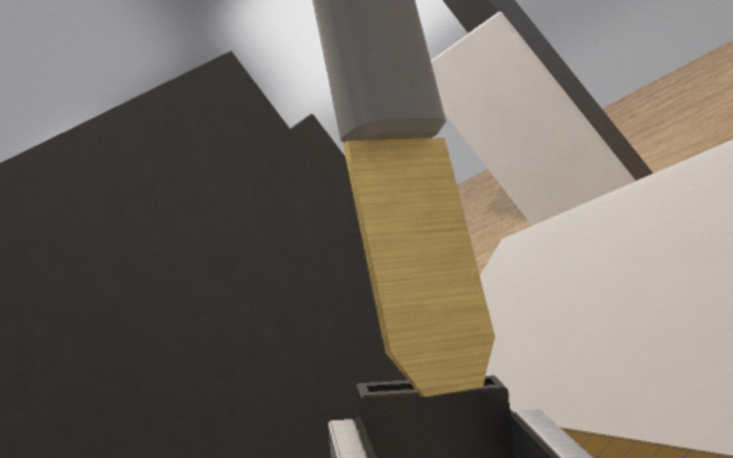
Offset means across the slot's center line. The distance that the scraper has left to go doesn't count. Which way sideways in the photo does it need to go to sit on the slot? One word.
left

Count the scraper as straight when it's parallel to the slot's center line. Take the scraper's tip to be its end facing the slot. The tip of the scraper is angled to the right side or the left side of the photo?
It is angled to the right side.

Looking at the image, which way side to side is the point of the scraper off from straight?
Right

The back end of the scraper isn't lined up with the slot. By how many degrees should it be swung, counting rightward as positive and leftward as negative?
+8°

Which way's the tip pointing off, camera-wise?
Toward the camera.

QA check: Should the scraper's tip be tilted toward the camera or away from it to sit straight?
The tip should be tilted 19° away from the camera.

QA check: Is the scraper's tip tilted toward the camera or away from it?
The tip is tilted 19° toward the camera.

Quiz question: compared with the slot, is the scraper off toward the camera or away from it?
Toward it
